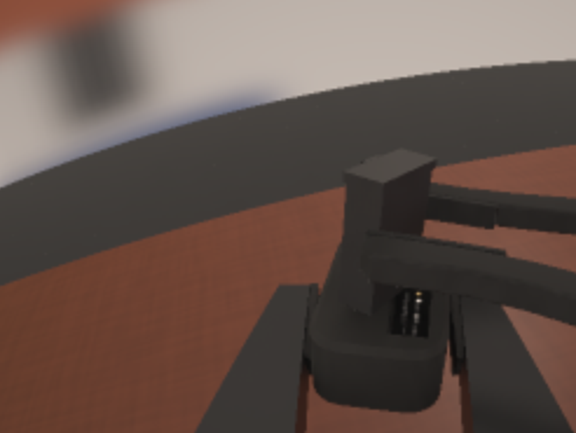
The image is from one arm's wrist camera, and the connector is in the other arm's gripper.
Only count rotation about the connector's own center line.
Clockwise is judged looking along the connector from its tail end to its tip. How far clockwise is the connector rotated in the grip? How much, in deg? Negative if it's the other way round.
24.9
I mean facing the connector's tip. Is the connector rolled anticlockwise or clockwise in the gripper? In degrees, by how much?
anticlockwise, 24.9°
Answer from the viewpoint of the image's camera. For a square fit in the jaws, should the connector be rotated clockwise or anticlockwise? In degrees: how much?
anticlockwise, 24.9°
